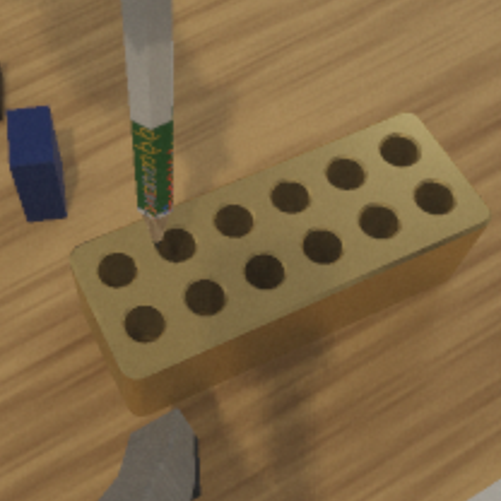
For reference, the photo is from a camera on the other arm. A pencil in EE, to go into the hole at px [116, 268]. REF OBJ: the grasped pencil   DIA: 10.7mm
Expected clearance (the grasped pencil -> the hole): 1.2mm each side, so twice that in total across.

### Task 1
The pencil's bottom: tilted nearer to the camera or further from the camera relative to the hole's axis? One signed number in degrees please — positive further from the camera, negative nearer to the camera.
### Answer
0
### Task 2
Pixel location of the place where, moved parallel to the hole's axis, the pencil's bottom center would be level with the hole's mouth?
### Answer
(158, 283)
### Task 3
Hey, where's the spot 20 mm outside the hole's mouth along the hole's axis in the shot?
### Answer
(112, 236)
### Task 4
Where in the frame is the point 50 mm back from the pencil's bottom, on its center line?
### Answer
(153, 139)
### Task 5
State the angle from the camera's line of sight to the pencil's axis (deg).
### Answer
30°
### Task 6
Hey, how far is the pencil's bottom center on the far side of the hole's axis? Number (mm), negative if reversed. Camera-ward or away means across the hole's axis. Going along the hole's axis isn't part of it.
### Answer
-7.1
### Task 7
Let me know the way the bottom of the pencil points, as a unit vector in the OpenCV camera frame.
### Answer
[0.04, 0.40, 0.91]
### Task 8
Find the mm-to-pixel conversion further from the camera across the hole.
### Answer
2.7
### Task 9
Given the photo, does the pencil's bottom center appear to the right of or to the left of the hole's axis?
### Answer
right
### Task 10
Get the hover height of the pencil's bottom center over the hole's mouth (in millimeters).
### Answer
23.2 mm
